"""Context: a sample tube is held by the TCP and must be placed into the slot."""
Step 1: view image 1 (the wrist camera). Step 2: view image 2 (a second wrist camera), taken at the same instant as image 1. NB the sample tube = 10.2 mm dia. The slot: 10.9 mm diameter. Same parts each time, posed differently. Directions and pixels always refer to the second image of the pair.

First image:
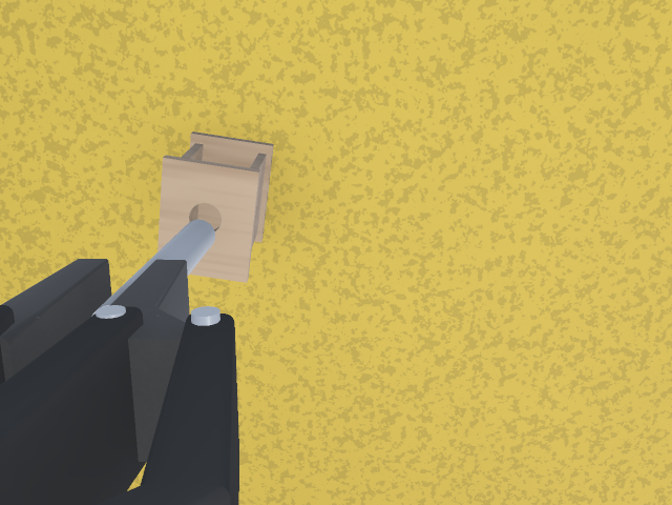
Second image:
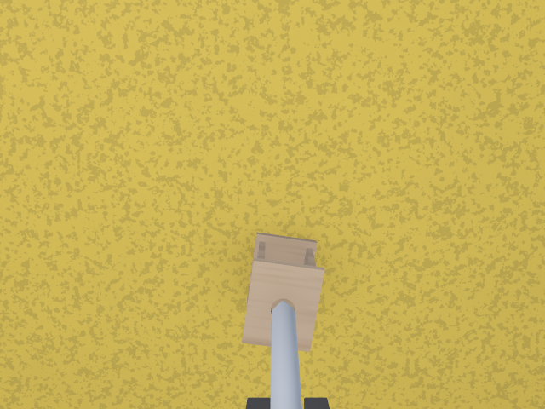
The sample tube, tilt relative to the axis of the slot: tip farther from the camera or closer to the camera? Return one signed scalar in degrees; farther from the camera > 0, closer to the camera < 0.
-6
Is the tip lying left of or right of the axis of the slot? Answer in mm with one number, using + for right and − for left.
0
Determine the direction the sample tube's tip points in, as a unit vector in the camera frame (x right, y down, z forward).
[0.00, -0.33, 0.94]
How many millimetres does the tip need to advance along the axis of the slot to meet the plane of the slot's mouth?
0 mm

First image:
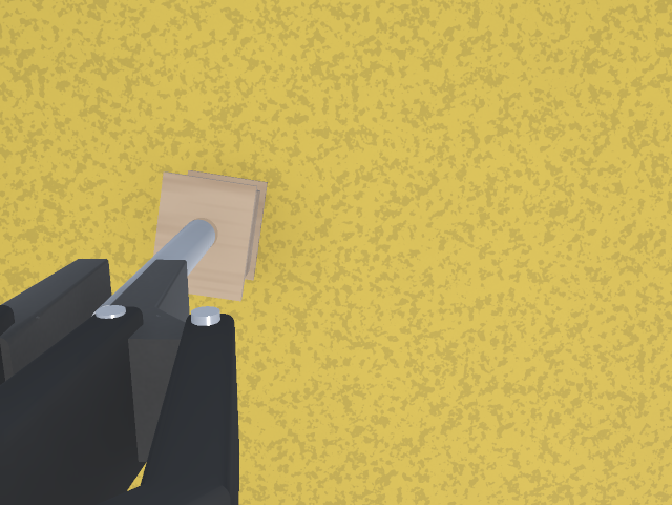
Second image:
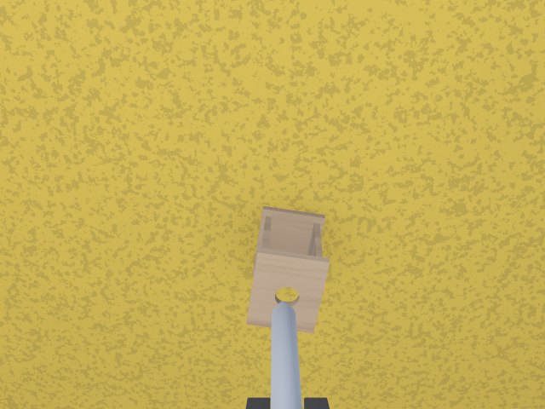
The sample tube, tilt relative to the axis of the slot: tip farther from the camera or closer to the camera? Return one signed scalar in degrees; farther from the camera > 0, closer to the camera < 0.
8
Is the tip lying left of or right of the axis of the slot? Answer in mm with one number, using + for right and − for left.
-2
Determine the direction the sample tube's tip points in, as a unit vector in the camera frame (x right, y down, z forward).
[0.00, -0.33, 0.94]
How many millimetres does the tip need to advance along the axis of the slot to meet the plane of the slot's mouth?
2 mm

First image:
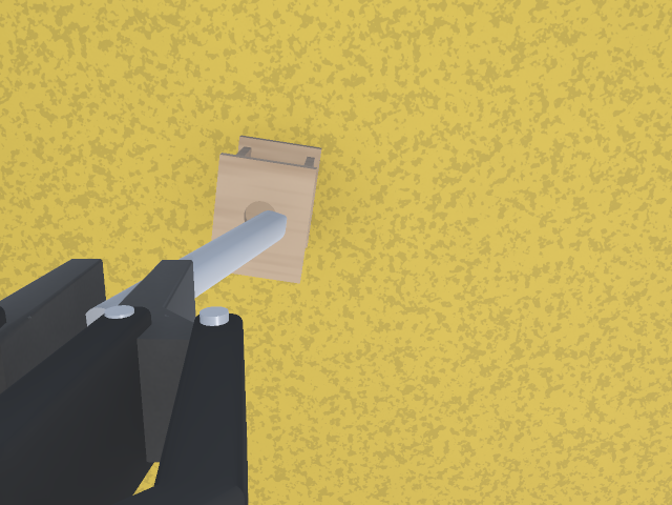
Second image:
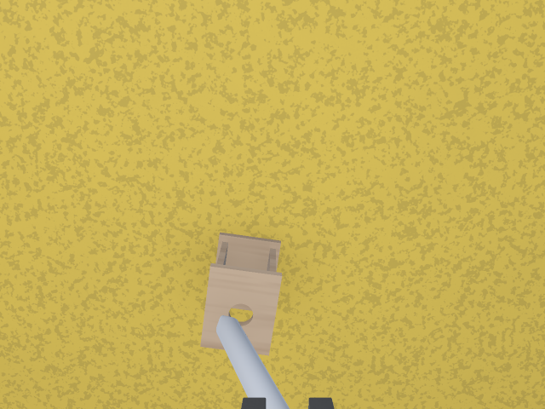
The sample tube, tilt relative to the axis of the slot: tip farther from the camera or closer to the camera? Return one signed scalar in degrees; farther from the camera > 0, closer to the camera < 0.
4
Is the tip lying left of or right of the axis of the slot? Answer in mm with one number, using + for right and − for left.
-8
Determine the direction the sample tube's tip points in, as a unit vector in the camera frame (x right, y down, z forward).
[-0.34, -0.25, 0.91]
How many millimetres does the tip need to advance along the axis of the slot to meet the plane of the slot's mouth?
2 mm

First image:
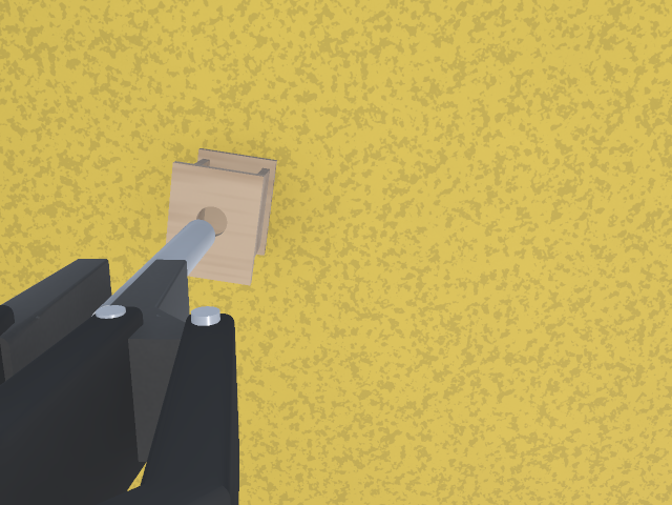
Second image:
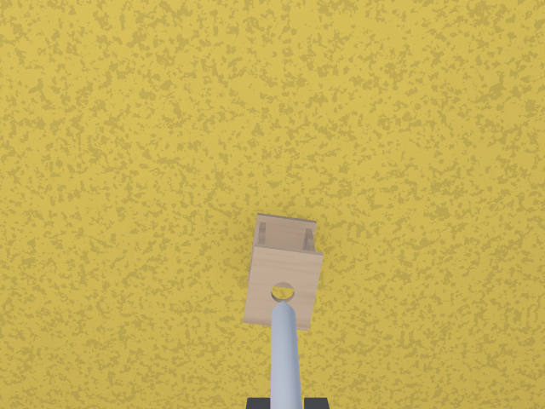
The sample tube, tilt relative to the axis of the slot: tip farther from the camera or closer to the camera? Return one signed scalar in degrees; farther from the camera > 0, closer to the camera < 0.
0
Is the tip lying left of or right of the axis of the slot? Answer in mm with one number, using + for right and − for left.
0
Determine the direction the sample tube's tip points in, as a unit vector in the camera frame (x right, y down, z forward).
[0.00, -0.33, 0.94]
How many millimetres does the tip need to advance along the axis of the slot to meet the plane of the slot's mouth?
10 mm

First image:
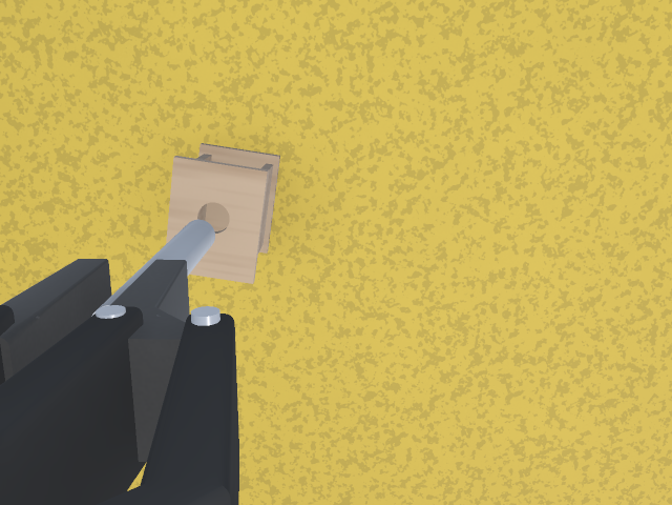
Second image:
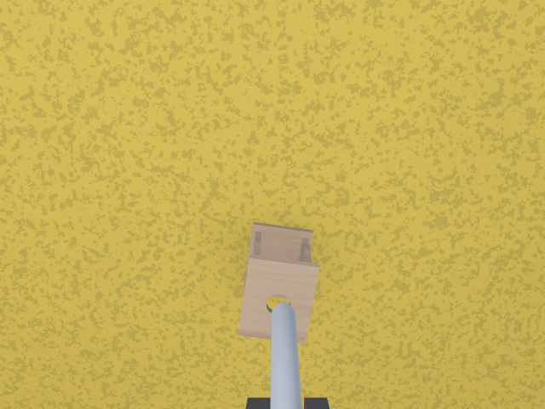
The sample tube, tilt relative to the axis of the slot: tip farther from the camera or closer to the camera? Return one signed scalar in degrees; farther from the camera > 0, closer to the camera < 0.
0
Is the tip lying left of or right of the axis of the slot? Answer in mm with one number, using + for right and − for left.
2
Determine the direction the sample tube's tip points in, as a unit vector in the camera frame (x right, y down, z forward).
[0.00, -0.33, 0.94]
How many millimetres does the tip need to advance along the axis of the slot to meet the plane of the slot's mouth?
3 mm
